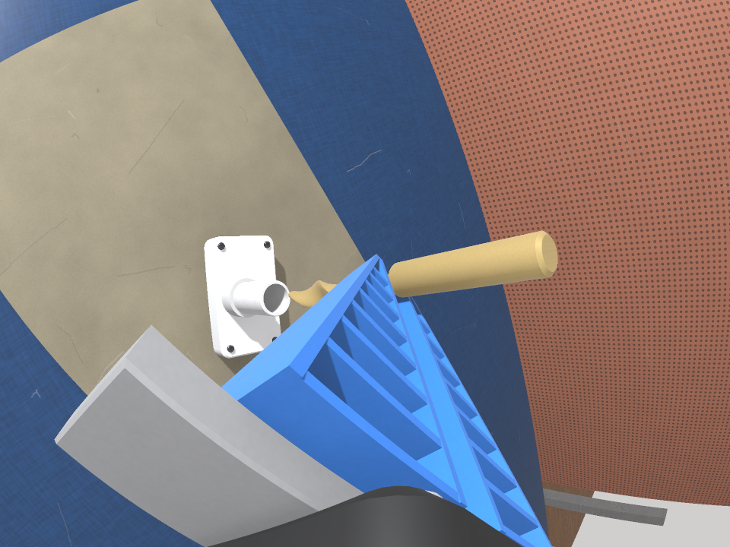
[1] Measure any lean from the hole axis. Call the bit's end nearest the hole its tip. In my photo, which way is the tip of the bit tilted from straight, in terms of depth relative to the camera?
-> Away from the camera
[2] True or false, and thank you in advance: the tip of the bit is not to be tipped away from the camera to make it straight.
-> True
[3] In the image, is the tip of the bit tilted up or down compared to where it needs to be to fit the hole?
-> down
